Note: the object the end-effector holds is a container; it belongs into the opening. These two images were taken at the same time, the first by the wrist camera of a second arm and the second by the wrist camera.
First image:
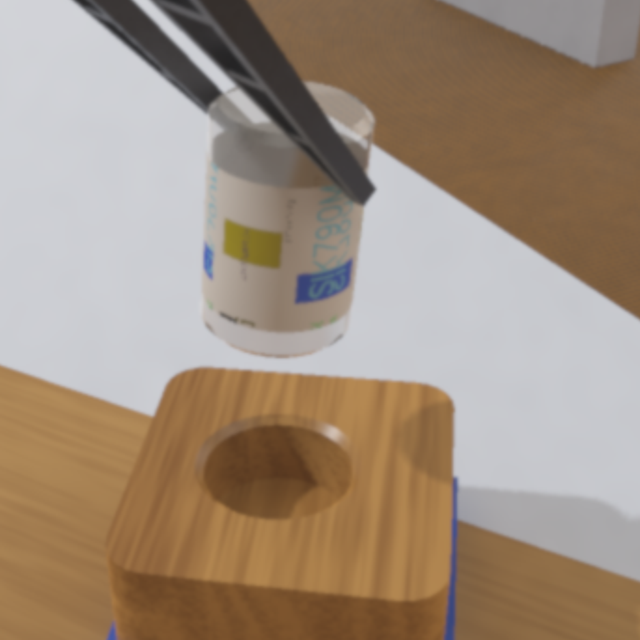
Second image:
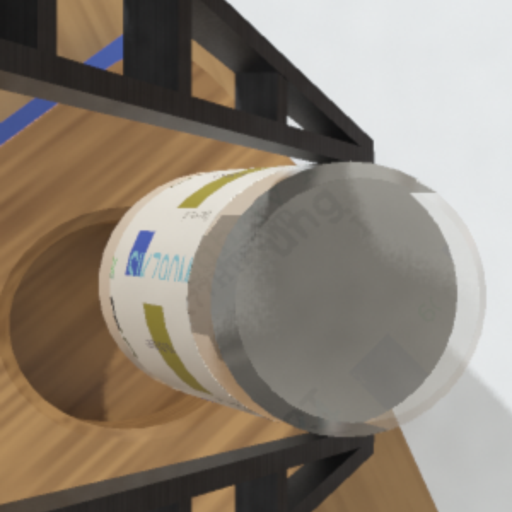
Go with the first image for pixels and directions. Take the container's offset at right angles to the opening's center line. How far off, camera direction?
8.2 mm too far from the camera.

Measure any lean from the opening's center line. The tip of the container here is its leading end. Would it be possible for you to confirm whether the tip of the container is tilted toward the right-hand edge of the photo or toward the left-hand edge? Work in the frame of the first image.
It is tilted toward the left-hand edge.

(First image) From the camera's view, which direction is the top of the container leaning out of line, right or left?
Right

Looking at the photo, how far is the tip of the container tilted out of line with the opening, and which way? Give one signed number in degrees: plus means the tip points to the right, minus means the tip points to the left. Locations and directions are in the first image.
-5°
